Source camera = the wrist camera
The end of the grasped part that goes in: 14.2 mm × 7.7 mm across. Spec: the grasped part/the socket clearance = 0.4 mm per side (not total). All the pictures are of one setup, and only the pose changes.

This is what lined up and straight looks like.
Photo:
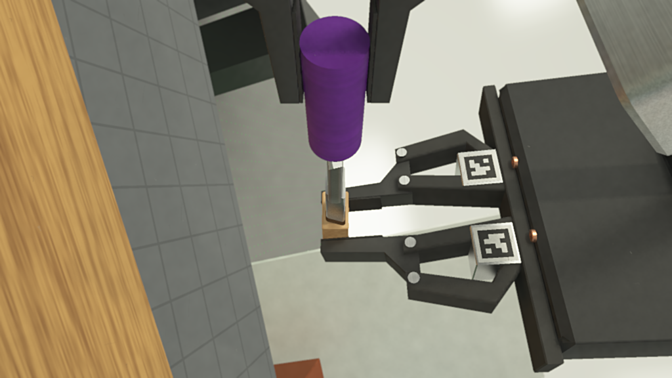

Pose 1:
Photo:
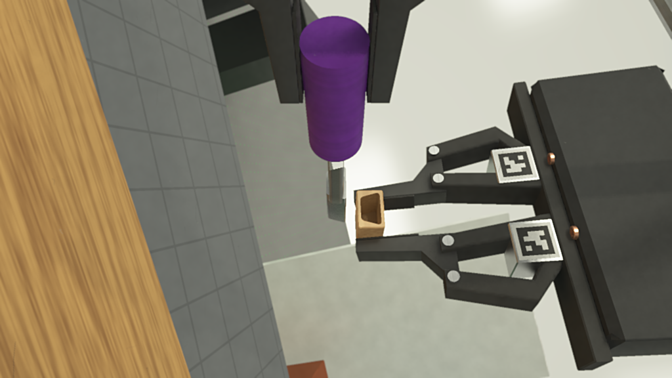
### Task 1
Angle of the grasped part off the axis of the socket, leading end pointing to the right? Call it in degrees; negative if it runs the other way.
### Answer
0.2
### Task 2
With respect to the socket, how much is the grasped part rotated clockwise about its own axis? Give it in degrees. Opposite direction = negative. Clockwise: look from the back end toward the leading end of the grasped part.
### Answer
0.6
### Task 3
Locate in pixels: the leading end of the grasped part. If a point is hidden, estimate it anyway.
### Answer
(336, 207)
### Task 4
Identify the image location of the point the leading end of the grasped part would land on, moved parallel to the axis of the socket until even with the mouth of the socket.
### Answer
(336, 208)

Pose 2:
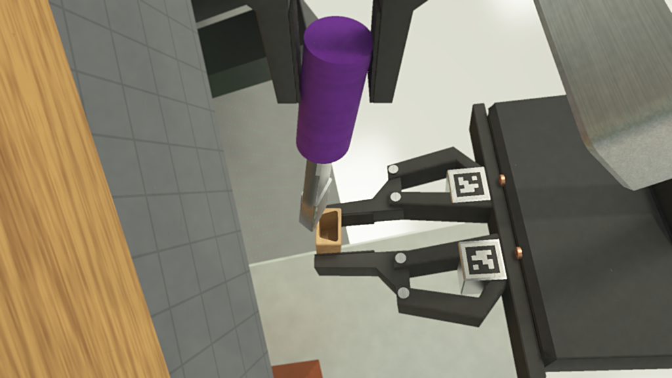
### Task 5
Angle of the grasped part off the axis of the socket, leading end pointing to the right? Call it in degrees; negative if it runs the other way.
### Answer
-7.5
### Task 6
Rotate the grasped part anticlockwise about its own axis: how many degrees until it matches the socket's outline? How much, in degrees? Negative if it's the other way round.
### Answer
23.4
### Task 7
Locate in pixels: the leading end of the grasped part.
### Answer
(311, 215)
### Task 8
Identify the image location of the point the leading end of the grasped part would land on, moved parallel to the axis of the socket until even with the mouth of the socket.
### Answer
(312, 228)

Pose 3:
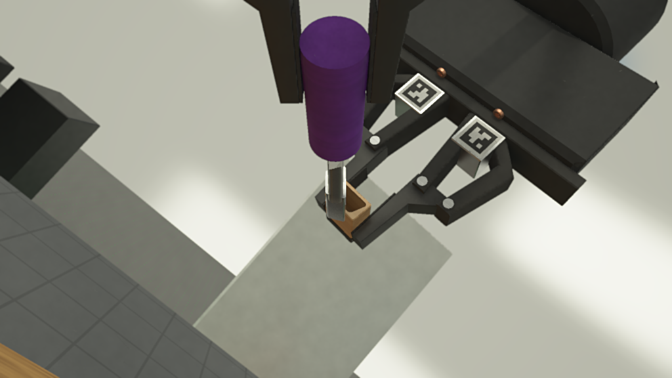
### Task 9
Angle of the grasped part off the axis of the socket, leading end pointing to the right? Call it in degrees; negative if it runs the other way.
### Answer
0.1
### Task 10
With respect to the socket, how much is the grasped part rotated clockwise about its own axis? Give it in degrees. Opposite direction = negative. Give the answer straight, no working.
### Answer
41.6
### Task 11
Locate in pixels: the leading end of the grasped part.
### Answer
(335, 206)
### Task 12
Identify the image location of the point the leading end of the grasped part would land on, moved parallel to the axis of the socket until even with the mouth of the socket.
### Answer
(335, 207)

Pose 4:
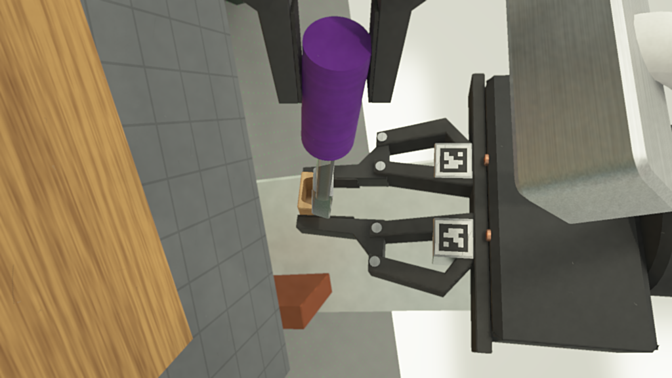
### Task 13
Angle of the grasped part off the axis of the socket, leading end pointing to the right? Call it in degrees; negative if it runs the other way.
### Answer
-7.2
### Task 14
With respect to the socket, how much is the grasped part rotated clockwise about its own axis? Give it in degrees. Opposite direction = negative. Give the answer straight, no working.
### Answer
-5.4
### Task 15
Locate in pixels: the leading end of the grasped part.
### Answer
(320, 203)
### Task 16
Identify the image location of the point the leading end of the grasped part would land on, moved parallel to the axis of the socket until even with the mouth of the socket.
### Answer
(322, 211)

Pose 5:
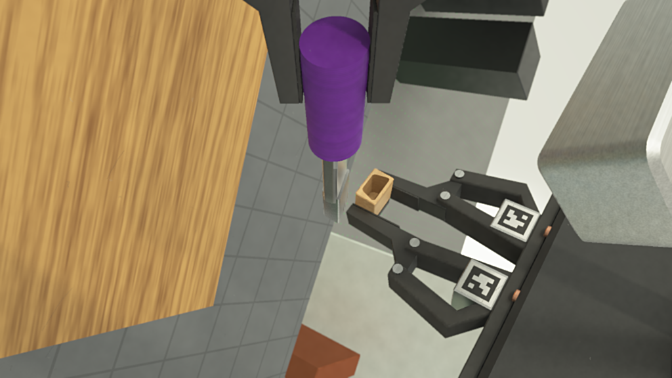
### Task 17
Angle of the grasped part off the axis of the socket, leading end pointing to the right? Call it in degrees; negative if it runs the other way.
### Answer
-0.4
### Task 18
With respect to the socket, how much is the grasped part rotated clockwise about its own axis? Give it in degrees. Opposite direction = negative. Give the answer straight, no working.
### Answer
-18.1
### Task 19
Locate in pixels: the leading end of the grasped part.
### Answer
(335, 207)
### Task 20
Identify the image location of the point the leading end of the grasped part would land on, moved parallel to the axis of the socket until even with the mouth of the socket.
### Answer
(335, 227)

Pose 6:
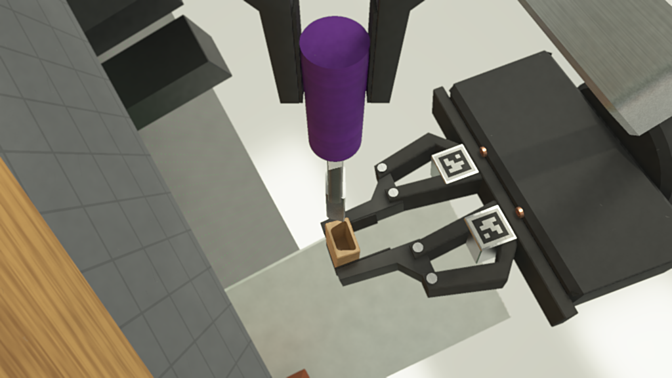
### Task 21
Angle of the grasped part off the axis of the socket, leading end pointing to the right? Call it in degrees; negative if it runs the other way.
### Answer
0.0
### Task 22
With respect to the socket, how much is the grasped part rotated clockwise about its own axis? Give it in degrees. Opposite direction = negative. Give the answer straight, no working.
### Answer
17.8
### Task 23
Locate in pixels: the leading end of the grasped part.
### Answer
(335, 207)
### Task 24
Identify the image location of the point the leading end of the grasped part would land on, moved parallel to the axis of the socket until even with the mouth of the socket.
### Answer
(335, 226)

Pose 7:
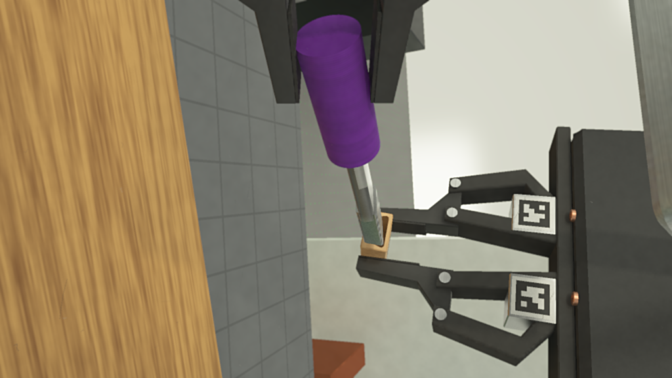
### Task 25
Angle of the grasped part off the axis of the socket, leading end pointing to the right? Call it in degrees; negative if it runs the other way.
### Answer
8.3
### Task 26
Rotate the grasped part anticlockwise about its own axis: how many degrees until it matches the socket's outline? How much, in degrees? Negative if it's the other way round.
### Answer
-13.0
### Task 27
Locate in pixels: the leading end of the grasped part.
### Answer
(373, 231)
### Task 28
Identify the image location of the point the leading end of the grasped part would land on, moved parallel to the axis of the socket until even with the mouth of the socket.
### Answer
(373, 242)
